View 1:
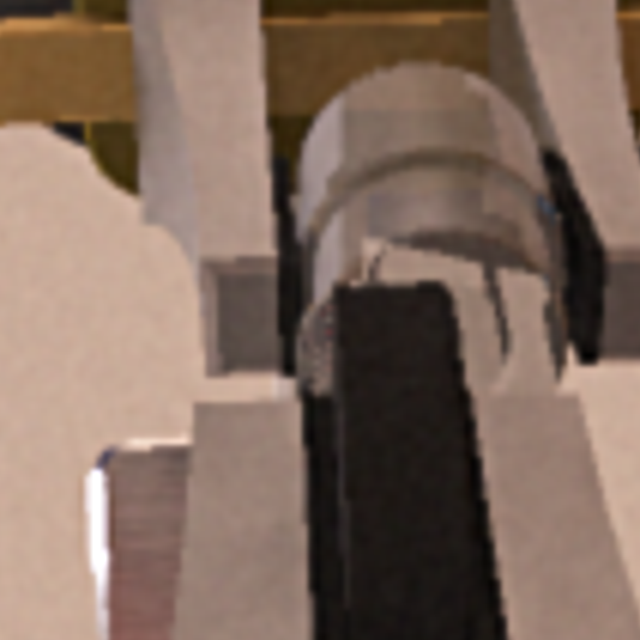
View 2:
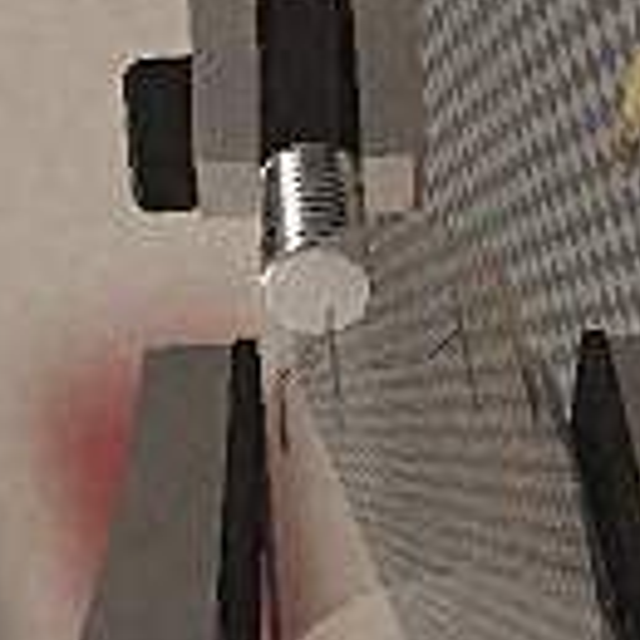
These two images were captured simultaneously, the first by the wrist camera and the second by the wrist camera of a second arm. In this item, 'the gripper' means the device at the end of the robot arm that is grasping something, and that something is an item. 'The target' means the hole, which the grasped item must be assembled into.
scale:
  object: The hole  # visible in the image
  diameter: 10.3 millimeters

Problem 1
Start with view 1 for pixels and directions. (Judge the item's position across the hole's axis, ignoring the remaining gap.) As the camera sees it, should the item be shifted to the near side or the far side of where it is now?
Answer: the far side

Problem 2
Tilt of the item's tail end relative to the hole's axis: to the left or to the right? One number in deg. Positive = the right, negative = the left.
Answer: 2.0

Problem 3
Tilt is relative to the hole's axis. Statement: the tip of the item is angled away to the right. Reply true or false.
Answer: false

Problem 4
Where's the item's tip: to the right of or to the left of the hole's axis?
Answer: left
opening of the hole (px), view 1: (441, 350)
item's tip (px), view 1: (368, 342)
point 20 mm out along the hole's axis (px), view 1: (458, 492)
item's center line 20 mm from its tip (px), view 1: (386, 497)
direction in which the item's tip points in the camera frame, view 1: [-0.06, -0.55, 0.84]
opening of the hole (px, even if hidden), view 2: (392, 311)
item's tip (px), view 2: (316, 293)
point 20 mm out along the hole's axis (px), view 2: (368, 165)
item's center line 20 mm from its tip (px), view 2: (310, 159)
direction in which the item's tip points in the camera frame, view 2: [0.06, 0.72, -0.69]
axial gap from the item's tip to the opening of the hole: 8 mm
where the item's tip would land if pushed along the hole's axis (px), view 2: (323, 360)
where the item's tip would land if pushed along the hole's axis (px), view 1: (365, 290)

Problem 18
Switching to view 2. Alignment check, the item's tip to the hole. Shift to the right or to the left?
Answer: right

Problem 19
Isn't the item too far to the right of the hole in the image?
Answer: No
